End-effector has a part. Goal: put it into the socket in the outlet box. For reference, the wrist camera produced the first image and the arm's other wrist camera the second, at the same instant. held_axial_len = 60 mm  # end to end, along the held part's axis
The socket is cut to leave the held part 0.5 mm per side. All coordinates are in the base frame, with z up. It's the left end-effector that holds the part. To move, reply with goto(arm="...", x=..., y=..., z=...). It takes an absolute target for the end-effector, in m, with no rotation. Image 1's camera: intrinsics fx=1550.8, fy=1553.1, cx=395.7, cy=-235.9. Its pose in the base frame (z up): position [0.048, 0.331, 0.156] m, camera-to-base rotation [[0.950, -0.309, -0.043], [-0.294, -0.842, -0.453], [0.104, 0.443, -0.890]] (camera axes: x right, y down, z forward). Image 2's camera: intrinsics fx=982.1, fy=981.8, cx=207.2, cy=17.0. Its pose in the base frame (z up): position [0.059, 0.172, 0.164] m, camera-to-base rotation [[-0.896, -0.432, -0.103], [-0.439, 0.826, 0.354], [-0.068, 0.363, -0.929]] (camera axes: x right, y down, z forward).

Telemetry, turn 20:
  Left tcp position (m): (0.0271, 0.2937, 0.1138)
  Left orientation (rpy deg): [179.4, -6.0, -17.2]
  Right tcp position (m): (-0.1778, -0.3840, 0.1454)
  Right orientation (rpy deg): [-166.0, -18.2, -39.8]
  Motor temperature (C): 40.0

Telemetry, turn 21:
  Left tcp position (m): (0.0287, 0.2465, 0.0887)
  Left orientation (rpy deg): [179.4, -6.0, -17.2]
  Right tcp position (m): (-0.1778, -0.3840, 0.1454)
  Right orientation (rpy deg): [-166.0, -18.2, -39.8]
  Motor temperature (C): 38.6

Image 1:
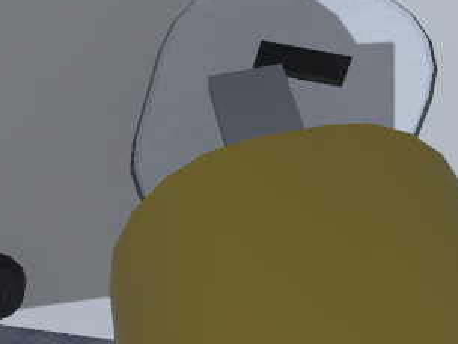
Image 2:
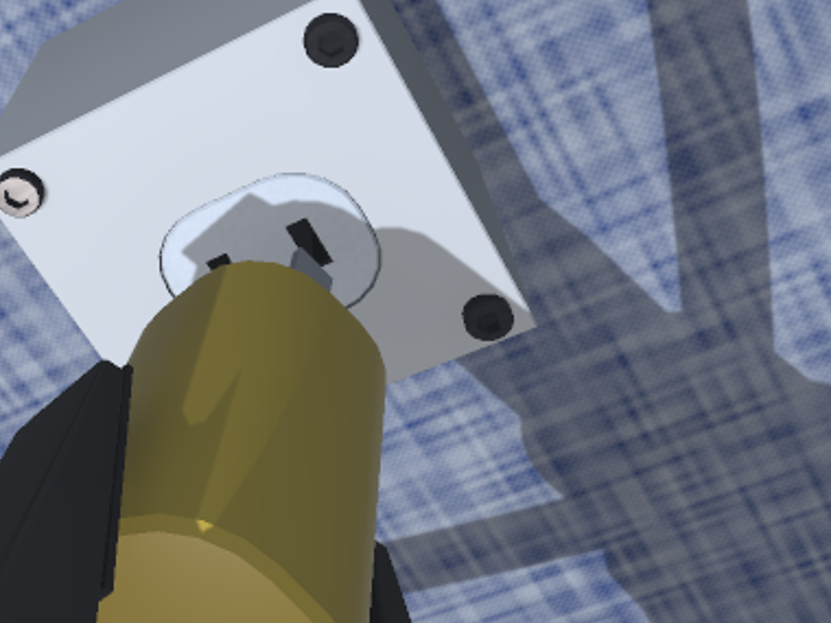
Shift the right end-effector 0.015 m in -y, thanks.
goto(arm="right", x=-0.1778, y=-0.3990, z=0.1454)

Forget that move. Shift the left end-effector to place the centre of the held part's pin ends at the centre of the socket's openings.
goto(arm="left", x=0.0314, y=0.2448, z=0.0860)

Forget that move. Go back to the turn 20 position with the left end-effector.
goto(arm="left", x=0.0271, y=0.2937, z=0.1138)
